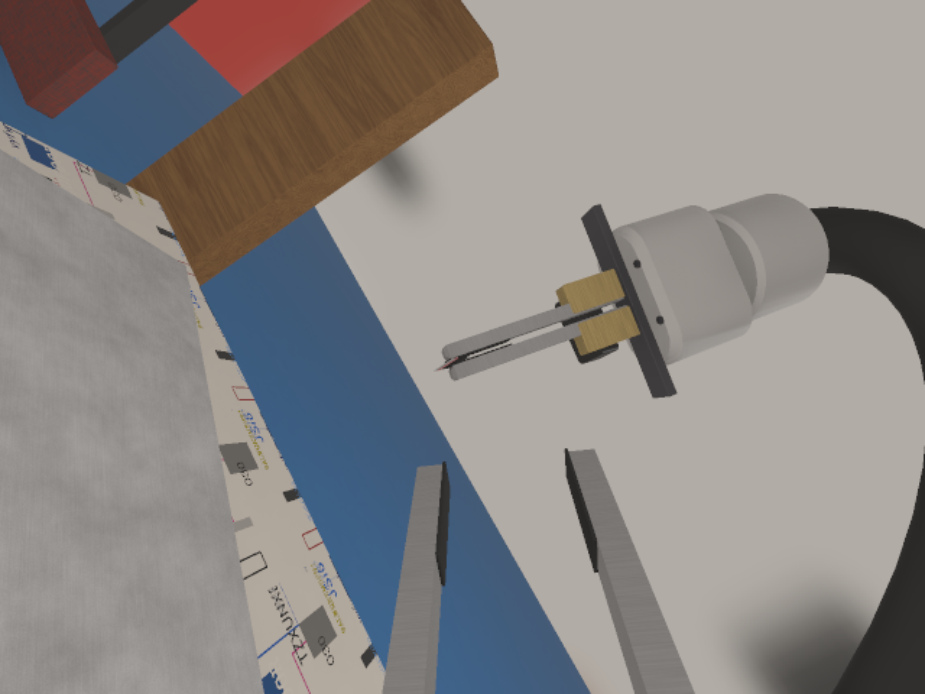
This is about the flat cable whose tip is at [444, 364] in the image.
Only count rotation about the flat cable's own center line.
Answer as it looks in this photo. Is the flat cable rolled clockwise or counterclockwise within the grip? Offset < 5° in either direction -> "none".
Counterclockwise
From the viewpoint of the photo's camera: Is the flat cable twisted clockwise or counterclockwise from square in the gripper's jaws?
Counterclockwise
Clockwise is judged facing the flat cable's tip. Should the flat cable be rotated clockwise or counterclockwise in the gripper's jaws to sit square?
Clockwise
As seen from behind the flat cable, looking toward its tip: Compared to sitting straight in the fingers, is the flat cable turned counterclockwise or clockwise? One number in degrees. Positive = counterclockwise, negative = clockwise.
-12
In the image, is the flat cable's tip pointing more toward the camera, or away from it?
Toward
